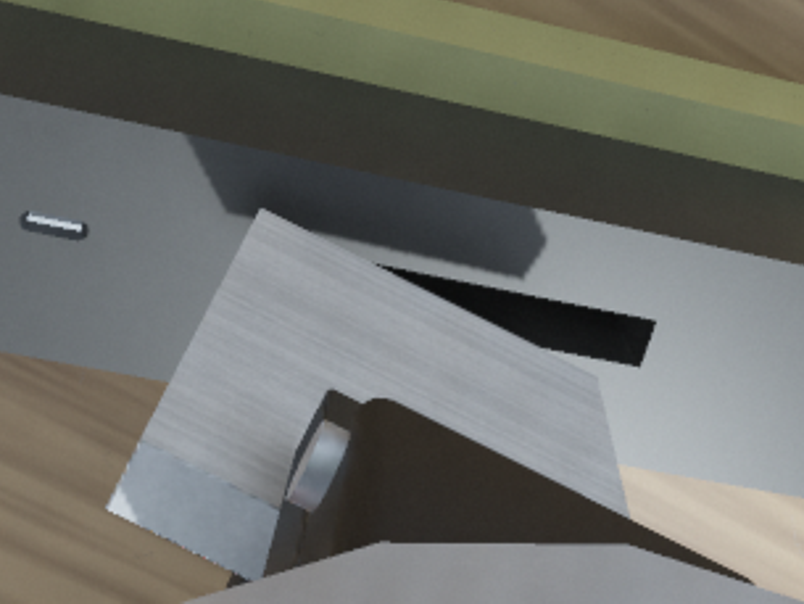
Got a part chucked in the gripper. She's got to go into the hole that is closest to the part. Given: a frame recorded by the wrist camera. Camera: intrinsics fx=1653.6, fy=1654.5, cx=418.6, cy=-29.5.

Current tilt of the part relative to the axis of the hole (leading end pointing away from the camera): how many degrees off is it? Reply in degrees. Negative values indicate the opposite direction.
14
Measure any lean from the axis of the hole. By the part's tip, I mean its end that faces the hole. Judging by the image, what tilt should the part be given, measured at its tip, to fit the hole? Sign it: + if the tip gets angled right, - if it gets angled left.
-5°
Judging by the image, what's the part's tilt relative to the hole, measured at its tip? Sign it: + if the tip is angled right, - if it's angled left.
5°
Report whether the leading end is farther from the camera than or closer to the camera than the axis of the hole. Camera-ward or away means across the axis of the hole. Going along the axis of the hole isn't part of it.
closer
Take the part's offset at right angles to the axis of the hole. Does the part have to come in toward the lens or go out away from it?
out
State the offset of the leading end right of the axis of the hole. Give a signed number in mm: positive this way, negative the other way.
-8
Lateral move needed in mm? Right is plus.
8 mm
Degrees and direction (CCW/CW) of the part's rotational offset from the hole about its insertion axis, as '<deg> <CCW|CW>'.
11 CW
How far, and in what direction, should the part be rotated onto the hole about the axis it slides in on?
11 degrees counterclockwise
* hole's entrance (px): (480, 310)
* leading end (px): (417, 314)
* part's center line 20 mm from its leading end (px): (412, 368)
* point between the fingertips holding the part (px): (386, 543)
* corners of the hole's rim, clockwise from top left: (312, 250), (657, 320), (640, 367), (297, 300)
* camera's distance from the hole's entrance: 22.0 cm
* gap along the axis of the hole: 9 mm
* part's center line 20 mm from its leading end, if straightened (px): (440, 401)
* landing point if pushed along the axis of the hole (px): (408, 280)
